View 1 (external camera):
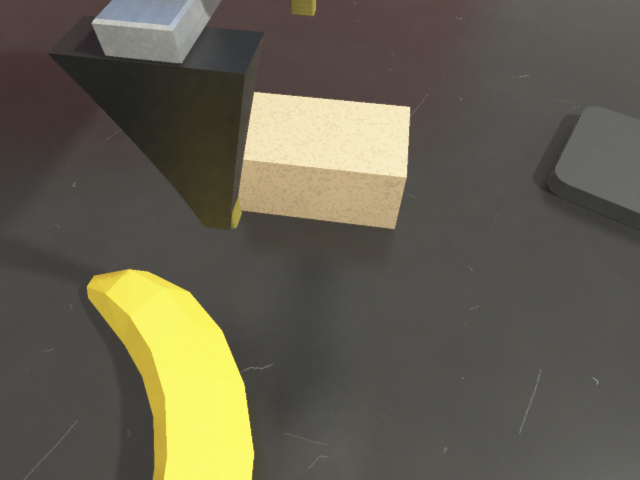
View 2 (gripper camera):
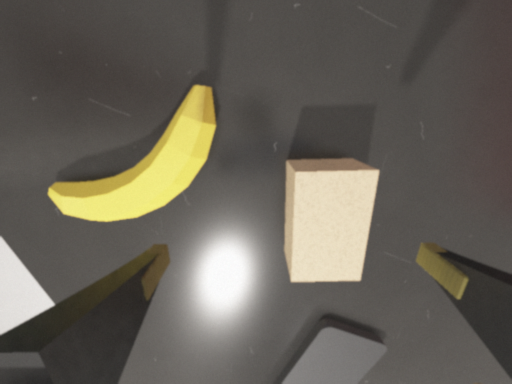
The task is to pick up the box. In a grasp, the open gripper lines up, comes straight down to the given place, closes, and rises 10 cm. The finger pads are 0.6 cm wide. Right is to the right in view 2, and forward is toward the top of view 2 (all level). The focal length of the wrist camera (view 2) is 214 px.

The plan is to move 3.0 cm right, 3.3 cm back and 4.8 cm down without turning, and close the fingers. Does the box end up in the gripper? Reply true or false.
true

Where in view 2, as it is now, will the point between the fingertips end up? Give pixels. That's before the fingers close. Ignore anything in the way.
(322, 250)

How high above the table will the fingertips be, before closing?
2.5 cm

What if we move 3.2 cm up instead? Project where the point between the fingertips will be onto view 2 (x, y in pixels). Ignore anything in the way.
(313, 322)

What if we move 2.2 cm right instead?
(347, 252)
